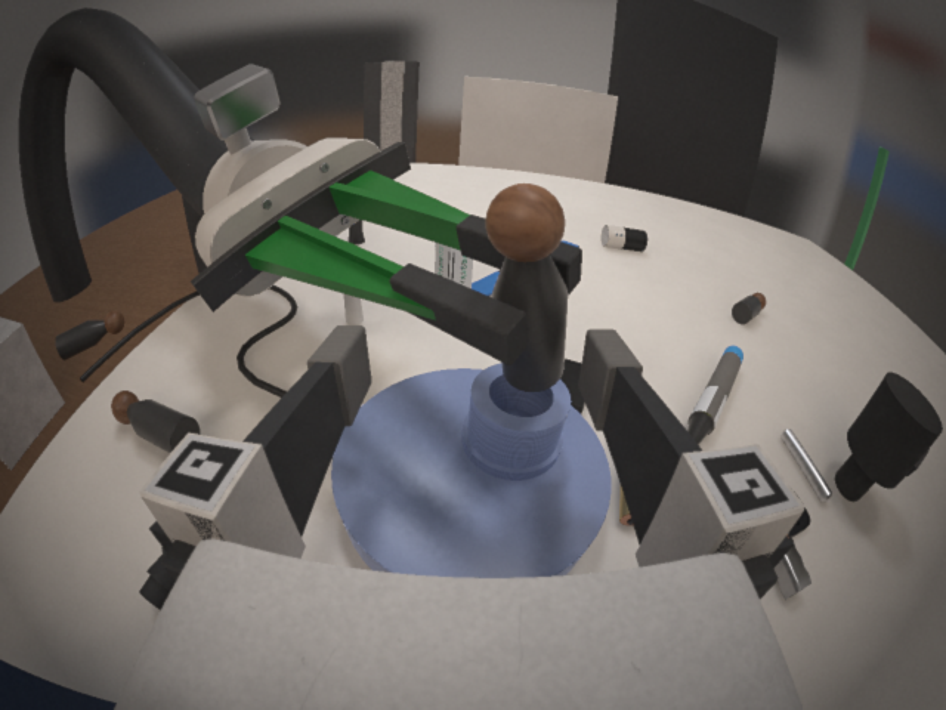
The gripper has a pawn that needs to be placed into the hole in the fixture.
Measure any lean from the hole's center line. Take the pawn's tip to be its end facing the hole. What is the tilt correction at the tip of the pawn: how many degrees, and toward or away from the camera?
17° toward the camera

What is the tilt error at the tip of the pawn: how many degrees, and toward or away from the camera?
17° away from the camera

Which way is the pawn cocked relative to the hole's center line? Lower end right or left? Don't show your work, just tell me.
right

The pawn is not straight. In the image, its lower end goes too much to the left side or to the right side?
right

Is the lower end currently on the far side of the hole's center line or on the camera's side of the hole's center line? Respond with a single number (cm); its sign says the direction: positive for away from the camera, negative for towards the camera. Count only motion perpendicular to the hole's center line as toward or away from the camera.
0.17

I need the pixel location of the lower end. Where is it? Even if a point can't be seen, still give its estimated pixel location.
(533, 367)

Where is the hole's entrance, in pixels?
(521, 393)

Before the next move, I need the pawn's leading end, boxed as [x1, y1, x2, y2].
[504, 344, 562, 391]

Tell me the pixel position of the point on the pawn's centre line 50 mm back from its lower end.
(527, 247)

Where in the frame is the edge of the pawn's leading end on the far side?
(536, 344)

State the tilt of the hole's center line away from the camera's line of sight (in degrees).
48°

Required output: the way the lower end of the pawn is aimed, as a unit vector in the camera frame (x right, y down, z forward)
[0.15, 0.65, 0.75]

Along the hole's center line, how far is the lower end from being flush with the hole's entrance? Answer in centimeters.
1.14 cm

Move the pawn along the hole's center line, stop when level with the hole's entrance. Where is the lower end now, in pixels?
(527, 391)

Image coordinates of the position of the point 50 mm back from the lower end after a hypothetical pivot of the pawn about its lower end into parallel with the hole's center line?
(559, 227)
